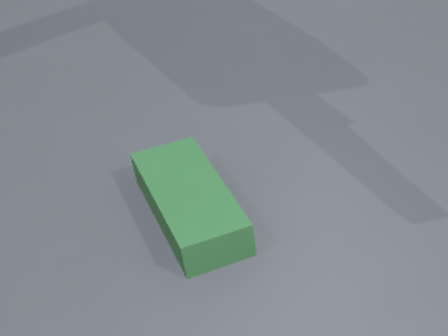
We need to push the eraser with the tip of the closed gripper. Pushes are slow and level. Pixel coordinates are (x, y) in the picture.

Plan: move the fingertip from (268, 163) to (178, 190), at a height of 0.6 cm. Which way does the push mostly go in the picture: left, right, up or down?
left

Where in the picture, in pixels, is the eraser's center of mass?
(190, 202)

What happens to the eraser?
It slides, and turns counterclockwise by about 25° (seen from above).
